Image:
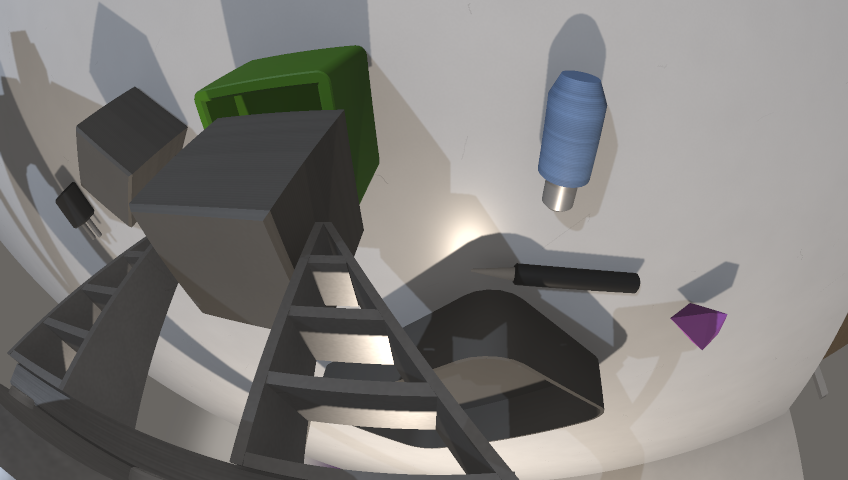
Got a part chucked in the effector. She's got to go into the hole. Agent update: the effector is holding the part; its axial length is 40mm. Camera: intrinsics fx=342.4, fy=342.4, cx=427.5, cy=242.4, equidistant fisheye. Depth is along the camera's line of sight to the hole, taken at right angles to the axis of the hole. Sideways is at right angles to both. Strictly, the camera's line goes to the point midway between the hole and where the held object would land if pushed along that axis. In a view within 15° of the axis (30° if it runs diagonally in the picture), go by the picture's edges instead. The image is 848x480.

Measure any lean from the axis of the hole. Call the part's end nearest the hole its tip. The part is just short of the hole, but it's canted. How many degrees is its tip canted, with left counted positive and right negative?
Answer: +2°
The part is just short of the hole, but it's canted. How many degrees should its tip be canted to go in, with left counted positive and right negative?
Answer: -2°
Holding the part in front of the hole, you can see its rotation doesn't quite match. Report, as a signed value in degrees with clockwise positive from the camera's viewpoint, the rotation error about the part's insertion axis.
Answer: +2 degrees
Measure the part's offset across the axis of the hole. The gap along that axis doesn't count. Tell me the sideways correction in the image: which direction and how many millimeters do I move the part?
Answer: Left, 8 mm
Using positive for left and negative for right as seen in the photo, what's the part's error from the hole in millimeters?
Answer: -8 mm
